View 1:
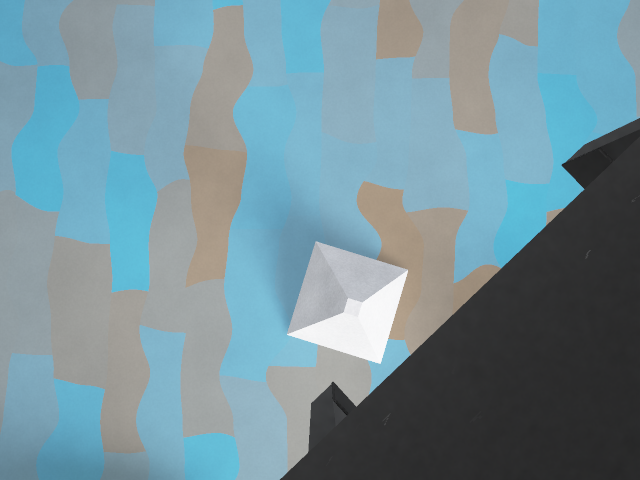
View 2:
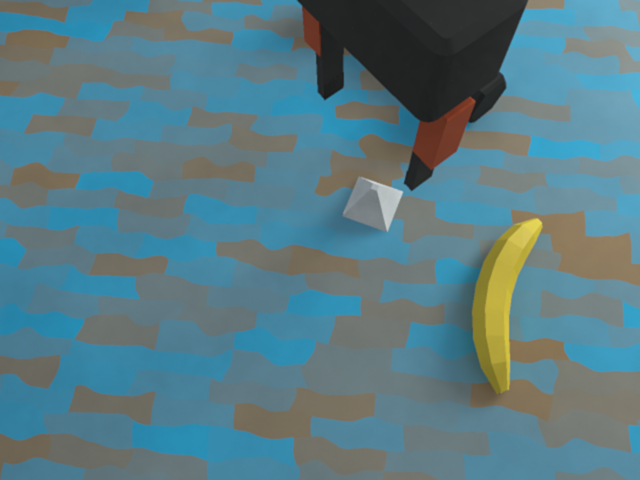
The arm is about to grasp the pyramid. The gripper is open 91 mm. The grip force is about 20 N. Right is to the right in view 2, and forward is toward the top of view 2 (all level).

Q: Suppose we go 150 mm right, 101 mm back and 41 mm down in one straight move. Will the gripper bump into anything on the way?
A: Yes.
